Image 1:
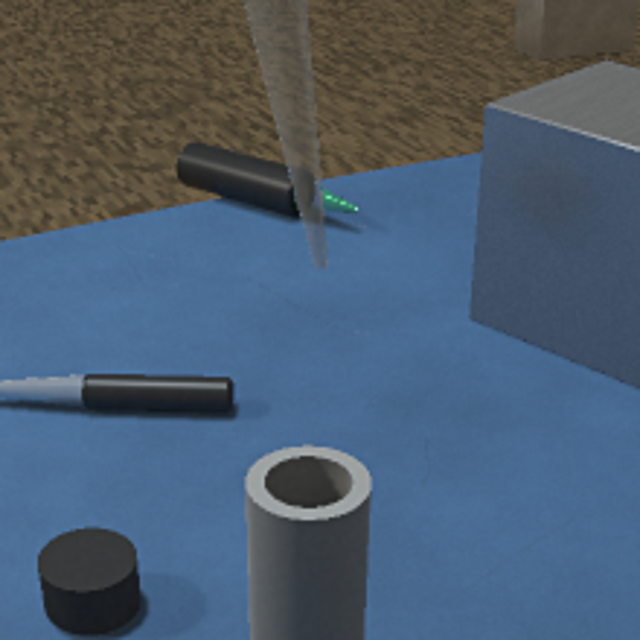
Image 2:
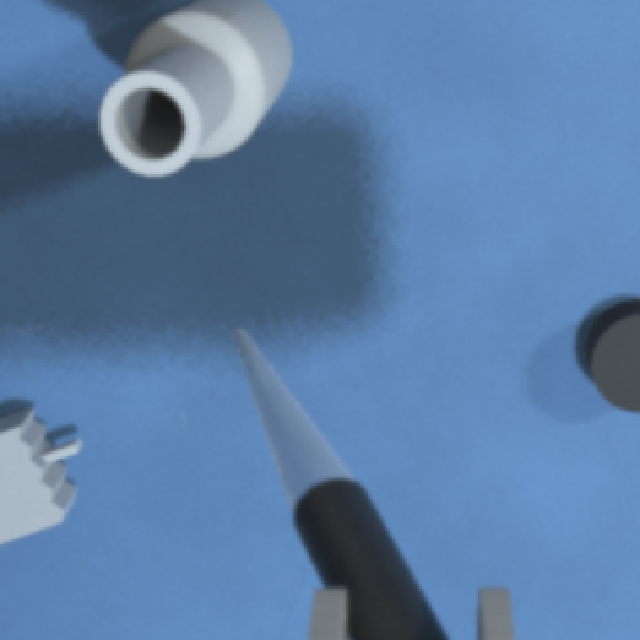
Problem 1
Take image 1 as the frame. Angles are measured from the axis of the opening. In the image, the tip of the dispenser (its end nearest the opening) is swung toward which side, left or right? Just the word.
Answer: right
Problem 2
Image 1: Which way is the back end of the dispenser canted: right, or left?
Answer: It's canted left.
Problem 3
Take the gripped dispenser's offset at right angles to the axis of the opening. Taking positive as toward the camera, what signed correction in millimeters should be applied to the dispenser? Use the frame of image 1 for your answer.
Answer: +27 mm
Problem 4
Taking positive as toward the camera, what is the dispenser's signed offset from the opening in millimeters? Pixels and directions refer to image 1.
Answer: -27 mm
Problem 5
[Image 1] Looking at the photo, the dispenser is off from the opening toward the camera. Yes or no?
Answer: No
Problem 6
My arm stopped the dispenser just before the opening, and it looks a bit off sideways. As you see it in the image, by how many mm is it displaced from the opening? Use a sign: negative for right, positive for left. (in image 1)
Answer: -1 mm
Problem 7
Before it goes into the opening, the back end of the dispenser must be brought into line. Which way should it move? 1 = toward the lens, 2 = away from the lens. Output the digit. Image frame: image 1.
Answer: 1
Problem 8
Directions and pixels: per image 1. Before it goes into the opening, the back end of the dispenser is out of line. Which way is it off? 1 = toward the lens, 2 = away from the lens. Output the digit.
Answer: 2
